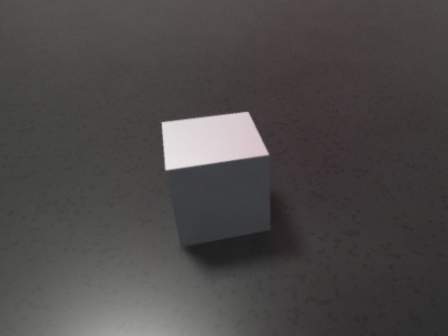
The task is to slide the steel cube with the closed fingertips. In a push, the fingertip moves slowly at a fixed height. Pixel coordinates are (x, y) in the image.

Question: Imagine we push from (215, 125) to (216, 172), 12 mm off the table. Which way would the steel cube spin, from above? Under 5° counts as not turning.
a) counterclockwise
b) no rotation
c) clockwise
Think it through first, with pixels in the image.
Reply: In the image, it goes mostly down.
The center of mass is at (216, 176). Projected to the push's height, it's at (217, 189).
The push's line passes through the center of mass.
Pushing down, through the center of mass, slides it with almost no turn.
Answer: b
